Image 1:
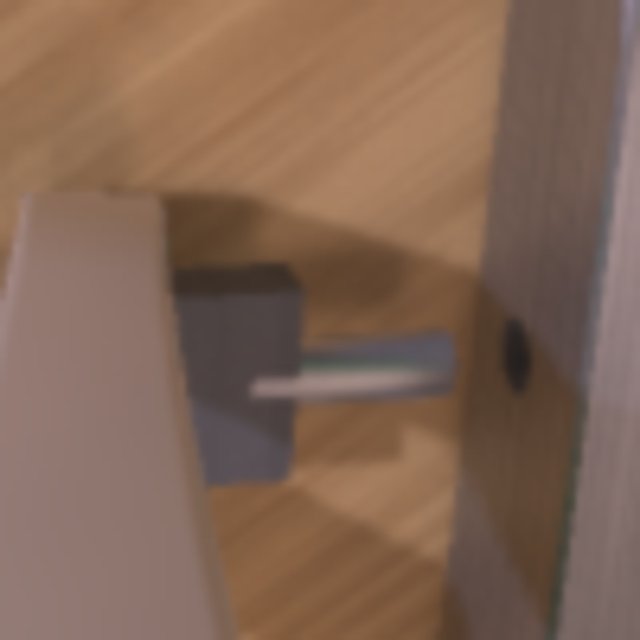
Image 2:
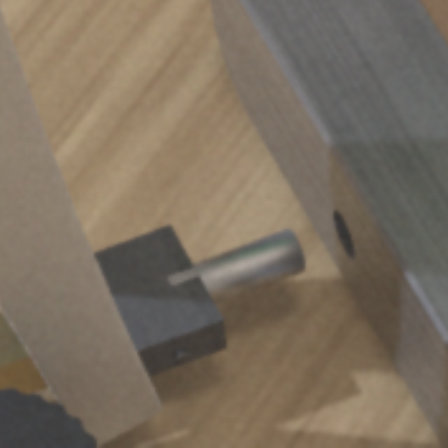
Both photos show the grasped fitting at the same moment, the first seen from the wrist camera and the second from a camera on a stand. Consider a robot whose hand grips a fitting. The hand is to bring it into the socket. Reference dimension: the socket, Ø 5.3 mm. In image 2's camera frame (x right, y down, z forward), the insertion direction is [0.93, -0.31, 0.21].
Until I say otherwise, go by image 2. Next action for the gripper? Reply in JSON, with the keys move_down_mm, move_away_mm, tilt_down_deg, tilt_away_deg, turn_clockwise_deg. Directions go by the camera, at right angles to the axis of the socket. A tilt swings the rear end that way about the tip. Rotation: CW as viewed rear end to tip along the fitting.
{"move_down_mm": 0.2, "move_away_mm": 0.2, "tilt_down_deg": 0, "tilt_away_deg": 0, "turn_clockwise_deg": 0}
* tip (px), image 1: [444, 361]
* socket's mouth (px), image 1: [515, 355]
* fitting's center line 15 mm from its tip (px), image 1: [225, 376]
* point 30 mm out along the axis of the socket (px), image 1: [75, 383]
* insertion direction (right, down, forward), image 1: [0.96, -0.03, 0.29]
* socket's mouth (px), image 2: [344, 234]
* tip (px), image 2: [297, 249]
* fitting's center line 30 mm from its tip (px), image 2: [20, 351]
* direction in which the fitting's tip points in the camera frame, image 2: [0.93, -0.31, 0.21]
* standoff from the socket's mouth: 5 mm
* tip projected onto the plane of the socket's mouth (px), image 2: [343, 232]
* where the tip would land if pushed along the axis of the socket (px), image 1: [517, 356]
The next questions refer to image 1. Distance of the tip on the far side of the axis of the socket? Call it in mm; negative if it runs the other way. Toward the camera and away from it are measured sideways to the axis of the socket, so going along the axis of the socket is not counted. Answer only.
0
